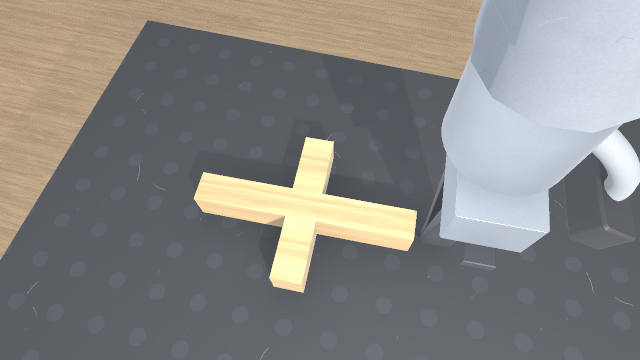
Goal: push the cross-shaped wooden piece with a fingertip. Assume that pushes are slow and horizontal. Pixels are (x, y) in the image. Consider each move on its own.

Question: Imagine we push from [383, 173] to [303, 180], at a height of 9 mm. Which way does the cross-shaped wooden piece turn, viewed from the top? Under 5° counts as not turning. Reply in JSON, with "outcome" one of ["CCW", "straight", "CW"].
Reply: {"outcome": "CCW"}

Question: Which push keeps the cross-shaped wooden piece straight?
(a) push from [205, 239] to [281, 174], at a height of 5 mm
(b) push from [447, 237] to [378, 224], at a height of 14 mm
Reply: (b)

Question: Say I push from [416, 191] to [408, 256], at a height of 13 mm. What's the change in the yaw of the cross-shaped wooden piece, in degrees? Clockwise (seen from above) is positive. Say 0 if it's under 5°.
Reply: 21

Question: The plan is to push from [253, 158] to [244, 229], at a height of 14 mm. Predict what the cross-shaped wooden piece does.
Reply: It slides, and turns counterclockwise by about 25° (seen from above).

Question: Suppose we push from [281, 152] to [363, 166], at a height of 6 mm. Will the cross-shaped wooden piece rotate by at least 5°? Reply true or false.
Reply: true

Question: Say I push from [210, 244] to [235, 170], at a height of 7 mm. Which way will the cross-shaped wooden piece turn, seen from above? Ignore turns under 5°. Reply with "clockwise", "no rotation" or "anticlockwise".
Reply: clockwise

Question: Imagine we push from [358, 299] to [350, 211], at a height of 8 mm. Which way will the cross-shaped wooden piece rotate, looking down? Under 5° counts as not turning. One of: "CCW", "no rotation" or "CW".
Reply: CCW

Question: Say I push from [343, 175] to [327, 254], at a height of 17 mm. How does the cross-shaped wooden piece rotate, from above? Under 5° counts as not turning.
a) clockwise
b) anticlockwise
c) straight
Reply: a
